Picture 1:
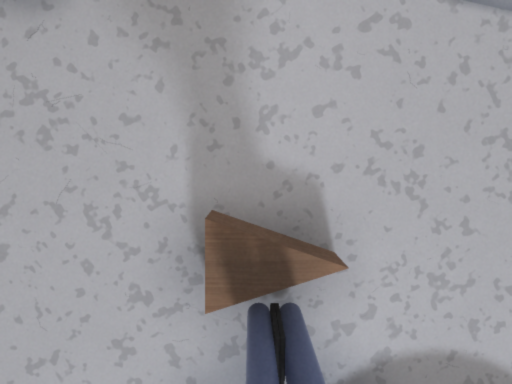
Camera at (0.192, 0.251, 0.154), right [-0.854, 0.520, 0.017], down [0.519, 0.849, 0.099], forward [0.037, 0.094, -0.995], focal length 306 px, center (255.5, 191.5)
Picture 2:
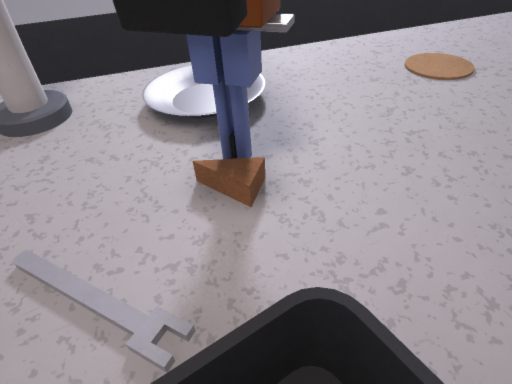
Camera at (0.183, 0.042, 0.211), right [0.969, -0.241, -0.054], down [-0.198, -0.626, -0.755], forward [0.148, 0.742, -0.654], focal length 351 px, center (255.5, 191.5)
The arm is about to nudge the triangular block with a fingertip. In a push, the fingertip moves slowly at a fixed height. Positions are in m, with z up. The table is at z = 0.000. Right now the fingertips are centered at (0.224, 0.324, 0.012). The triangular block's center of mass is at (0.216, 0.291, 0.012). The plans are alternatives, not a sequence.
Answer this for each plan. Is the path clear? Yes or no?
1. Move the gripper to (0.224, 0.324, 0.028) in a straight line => Yes
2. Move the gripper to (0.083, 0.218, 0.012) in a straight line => No
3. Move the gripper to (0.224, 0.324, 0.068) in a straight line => Yes
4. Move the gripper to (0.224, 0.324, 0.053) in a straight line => Yes
